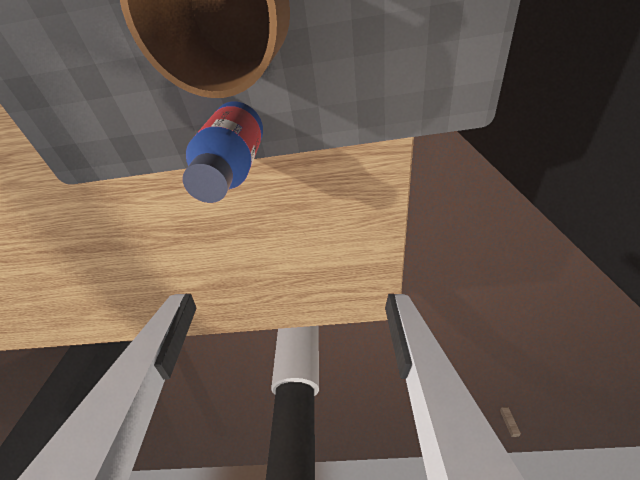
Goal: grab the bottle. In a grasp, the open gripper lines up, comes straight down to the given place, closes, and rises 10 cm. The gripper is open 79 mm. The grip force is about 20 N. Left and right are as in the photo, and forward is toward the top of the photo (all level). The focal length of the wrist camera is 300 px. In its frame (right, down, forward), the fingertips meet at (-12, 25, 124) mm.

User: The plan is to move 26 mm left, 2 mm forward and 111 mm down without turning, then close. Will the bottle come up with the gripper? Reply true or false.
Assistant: false

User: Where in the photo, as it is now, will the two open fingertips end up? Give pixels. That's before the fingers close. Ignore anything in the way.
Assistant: (206, 172) and (320, 172)

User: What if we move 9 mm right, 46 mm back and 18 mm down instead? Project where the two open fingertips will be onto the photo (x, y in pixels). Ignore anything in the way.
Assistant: (242, 328) and (384, 328)

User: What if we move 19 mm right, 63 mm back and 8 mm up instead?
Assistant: (257, 390) and (407, 389)

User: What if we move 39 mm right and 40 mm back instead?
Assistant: (294, 352) and (452, 351)

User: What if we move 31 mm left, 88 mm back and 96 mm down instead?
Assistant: (220, 278) and (314, 278)

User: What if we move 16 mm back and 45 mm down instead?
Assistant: (226, 254) and (367, 255)

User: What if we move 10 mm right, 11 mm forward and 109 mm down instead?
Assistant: (256, 160) and (374, 161)

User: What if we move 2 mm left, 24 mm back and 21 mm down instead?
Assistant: (215, 298) and (367, 298)

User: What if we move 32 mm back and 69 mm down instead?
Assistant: (240, 249) and (360, 249)
